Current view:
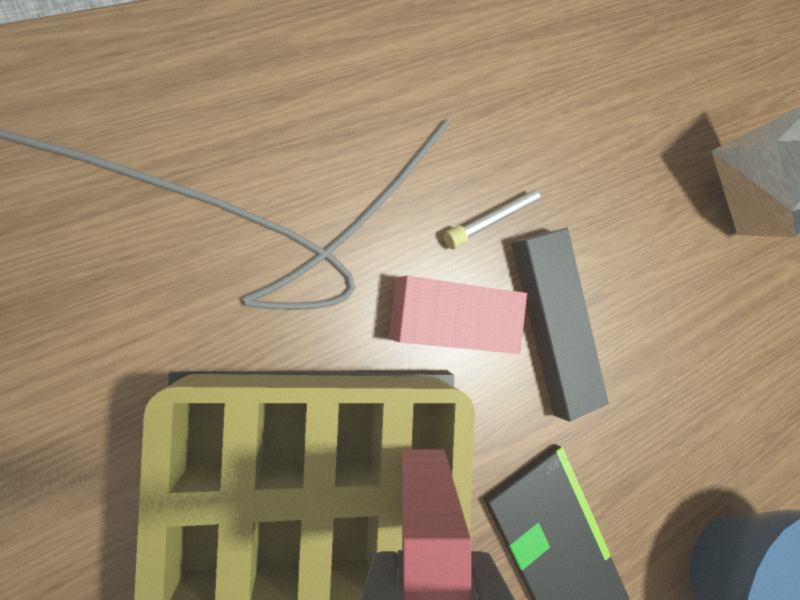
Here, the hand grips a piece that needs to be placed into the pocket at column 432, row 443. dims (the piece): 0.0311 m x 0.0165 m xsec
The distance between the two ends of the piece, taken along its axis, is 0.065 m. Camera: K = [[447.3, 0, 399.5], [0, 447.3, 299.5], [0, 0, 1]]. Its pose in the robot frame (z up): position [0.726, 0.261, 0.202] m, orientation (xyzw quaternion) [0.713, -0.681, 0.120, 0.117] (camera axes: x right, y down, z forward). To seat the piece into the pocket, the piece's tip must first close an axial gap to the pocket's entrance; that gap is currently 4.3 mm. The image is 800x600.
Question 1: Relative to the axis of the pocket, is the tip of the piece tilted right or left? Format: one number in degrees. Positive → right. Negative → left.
12
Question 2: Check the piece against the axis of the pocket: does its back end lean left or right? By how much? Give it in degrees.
left, 12°
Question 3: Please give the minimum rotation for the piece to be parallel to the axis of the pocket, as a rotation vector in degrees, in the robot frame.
[12, 1, 0]
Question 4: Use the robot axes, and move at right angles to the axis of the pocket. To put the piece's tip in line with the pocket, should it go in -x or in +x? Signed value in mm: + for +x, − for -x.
16.5
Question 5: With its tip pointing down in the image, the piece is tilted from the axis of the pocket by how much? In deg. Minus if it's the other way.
0
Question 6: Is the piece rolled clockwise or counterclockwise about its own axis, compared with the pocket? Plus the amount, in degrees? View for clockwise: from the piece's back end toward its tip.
counterclockwise, 3°
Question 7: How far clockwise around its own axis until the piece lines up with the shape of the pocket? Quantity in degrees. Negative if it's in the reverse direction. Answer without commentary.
3
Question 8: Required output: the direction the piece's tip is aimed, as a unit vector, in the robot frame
[0.01, -0.33, -0.94]
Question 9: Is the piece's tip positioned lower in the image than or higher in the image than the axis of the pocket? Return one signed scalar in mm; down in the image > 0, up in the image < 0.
16.3
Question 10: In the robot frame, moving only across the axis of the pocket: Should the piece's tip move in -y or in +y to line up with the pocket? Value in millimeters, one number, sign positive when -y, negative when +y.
4.4
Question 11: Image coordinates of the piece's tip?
(423, 489)
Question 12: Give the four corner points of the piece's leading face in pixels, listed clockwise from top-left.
(401, 449), (444, 449), (444, 529), (401, 529)
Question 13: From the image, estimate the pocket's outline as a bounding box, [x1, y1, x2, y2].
[409, 402, 455, 484]
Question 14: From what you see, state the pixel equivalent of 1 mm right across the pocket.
2.4
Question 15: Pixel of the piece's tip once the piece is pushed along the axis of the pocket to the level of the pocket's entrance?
(420, 484)
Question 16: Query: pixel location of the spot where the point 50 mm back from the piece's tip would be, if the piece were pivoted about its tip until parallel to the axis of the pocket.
(467, 562)
